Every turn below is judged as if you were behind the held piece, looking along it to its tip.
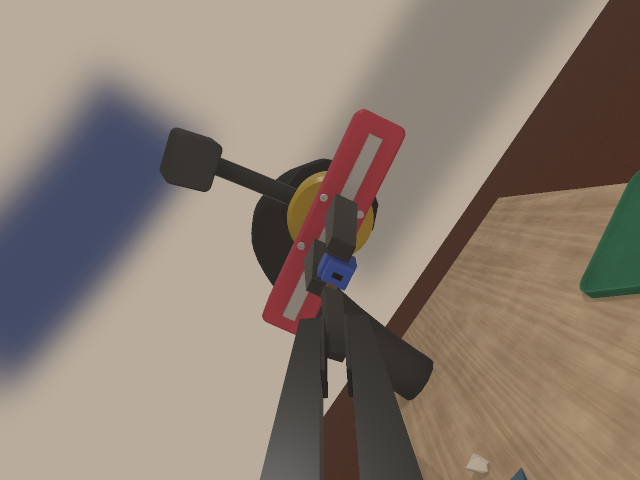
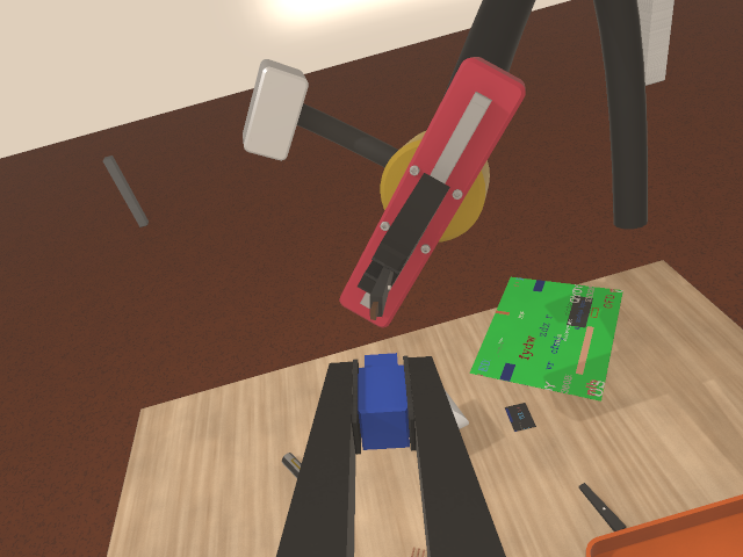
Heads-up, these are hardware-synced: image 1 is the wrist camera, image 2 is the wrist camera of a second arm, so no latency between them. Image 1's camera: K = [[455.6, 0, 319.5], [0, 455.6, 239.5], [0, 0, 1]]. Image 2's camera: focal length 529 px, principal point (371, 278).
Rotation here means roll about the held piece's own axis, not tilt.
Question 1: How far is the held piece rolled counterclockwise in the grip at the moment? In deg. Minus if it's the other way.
-25.9
